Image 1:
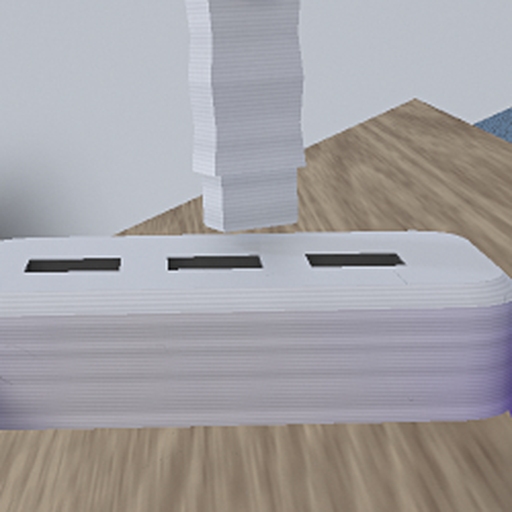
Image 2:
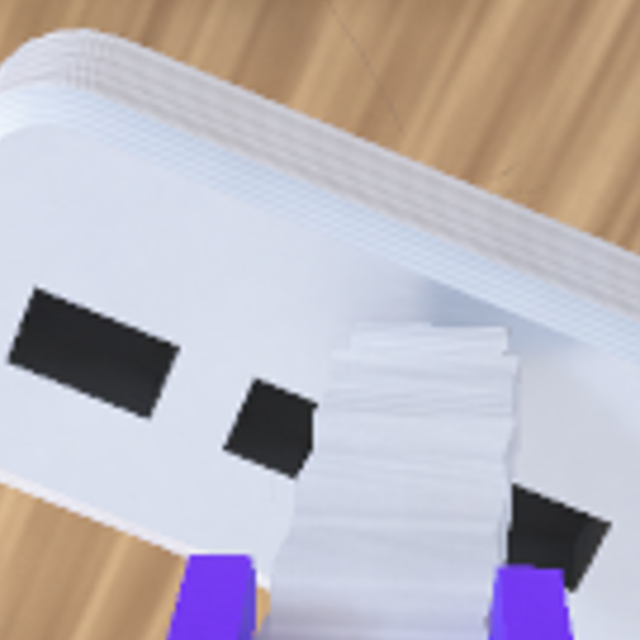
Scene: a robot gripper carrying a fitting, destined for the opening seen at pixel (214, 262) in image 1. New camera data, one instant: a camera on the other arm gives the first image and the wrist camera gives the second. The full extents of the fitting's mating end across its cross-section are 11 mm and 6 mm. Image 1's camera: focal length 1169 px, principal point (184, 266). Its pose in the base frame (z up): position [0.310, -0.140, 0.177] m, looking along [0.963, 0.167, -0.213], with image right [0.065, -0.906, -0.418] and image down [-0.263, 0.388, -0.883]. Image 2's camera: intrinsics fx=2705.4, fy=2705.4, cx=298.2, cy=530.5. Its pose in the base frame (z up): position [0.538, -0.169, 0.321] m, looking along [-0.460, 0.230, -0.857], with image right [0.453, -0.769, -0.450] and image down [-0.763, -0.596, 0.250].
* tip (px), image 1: (251, 224)
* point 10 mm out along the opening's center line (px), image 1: (213, 183)
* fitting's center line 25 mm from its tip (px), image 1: (243, 33)
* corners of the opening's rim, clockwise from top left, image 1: (168, 257), (257, 255), (262, 267), (169, 269)
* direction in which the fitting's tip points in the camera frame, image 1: [0.05, 0.98, 0.21]
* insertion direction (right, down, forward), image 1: [0.01, 0.97, 0.25]
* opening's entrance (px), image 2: (309, 443)
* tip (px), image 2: (431, 362)
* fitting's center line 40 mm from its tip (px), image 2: (388, 603)
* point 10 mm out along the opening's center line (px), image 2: (297, 502)
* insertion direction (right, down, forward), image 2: [0.09, -0.46, 0.88]
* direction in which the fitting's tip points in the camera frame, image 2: [0.11, -0.41, 0.90]
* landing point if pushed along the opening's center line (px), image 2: (433, 349)
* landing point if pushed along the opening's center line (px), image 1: (250, 242)
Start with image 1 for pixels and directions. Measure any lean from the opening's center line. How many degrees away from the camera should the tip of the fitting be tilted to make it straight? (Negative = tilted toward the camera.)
2.0°
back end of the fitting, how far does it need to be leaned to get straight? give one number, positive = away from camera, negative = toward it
-2.0°
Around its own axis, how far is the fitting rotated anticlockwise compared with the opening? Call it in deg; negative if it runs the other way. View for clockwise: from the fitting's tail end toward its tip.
22.7
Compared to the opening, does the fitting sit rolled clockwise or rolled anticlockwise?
anticlockwise
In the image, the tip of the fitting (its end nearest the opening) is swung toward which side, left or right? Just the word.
right
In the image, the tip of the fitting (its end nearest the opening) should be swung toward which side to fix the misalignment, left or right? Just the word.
left
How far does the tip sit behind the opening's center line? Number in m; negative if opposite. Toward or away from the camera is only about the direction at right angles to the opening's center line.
0.0111
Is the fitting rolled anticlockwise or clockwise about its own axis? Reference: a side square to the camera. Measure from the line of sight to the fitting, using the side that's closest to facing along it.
anticlockwise
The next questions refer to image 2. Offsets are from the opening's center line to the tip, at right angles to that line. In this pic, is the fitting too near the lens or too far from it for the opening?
Too near
